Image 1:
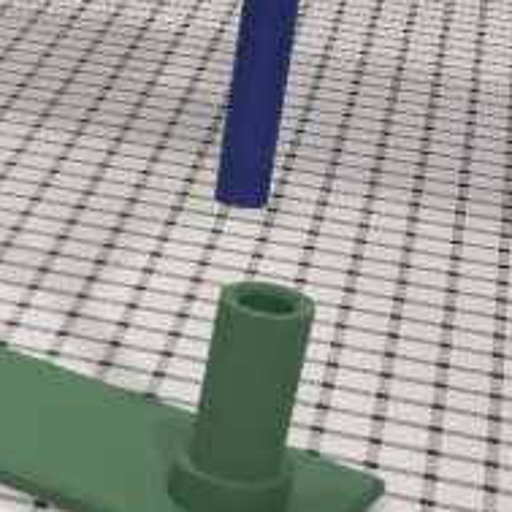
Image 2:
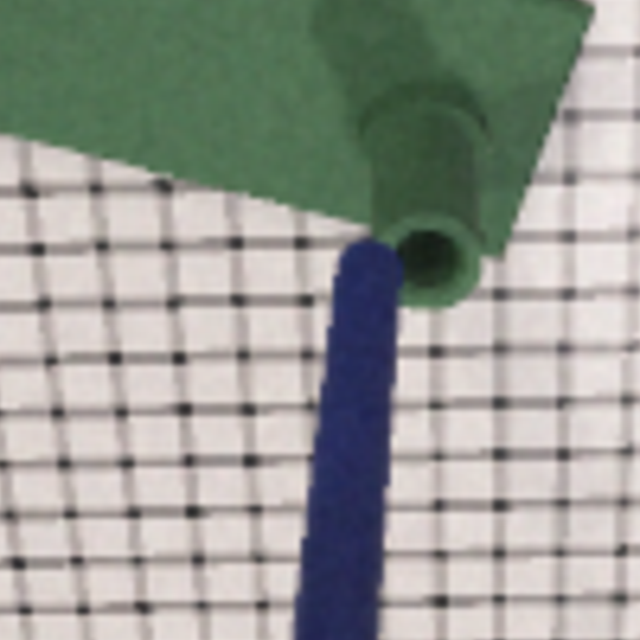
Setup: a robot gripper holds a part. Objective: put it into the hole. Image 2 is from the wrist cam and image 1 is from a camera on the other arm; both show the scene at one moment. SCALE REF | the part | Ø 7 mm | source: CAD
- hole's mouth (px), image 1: (267, 300)
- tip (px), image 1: (240, 199)
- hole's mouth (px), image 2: (427, 263)
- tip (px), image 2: (369, 268)
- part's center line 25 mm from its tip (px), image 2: (356, 401)
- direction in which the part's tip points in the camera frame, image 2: [0.05, -0.51, 0.86]
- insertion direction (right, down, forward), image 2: [0.01, -0.53, 0.85]
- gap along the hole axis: 10.8 mm
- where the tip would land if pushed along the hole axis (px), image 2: (369, 218)
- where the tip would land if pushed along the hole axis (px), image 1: (225, 275)
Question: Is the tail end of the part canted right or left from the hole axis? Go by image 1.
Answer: left
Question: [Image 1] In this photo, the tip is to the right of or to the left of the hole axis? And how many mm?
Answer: left, 5.9 mm
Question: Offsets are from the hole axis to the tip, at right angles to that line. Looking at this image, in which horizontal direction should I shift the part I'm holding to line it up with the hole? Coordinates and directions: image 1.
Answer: To the right.
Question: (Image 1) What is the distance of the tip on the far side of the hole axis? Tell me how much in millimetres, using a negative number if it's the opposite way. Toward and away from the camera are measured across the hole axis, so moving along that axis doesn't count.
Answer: 6.1
